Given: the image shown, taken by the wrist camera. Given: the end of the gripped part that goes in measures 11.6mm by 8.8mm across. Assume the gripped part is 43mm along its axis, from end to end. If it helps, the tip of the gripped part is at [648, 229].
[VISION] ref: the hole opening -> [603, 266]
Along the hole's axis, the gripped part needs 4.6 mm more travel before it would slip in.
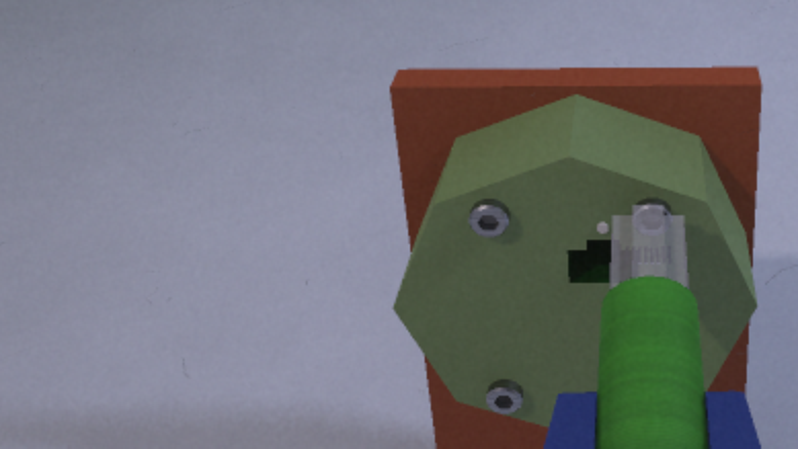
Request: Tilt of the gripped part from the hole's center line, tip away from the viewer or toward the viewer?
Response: Toward
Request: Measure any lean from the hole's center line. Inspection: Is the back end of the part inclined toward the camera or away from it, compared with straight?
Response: The back end is inclined 3° away from the camera.
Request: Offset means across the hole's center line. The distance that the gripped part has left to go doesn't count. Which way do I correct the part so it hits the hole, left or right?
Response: left
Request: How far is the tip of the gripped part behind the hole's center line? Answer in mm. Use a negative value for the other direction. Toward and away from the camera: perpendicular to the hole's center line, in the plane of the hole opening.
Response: -12.5
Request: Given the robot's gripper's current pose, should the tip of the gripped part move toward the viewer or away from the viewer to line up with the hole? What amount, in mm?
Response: 12.5 mm away
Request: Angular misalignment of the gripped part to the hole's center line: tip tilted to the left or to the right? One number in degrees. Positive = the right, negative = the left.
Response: 0
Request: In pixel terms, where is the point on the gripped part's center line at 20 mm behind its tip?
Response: [649, 336]
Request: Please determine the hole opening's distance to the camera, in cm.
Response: 16.1 cm
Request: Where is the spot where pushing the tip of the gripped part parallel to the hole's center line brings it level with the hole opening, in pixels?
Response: [647, 210]
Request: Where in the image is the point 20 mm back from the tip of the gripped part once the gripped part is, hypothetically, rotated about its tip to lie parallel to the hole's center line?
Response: [649, 331]
